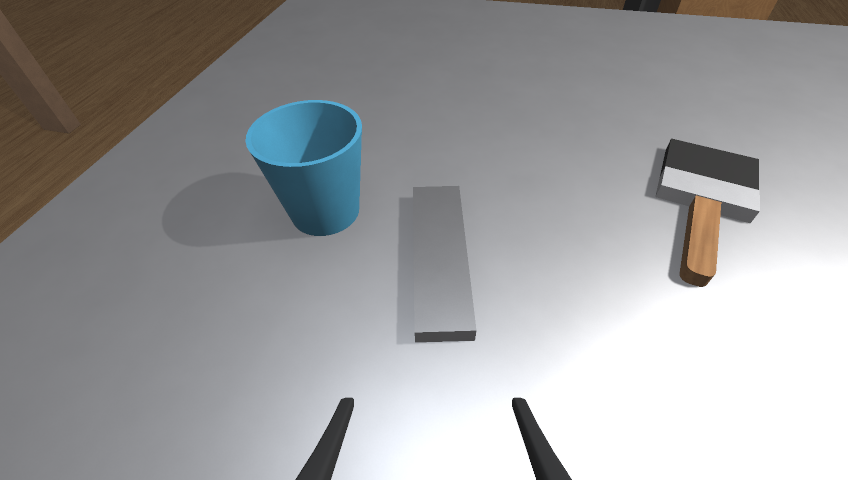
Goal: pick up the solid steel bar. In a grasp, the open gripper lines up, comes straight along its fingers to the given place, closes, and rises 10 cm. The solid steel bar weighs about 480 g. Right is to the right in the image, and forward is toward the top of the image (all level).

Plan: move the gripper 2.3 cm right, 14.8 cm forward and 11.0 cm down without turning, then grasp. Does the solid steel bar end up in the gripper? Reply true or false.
false

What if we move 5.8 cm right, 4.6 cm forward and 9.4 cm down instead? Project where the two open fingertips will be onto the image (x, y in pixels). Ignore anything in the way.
(496, 383) and (586, 383)

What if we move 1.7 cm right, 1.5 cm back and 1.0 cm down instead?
(408, 464) and (570, 465)
